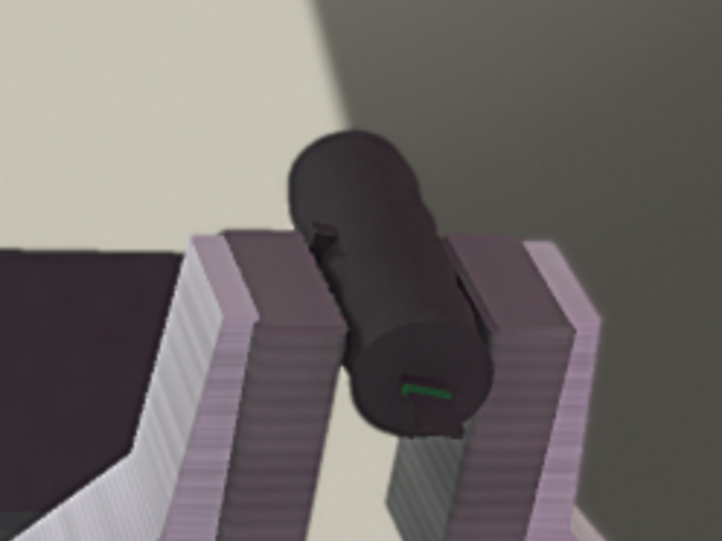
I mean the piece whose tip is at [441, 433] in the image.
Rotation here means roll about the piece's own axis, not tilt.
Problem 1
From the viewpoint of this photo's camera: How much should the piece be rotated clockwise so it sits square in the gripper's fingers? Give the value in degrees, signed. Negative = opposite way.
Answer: -9
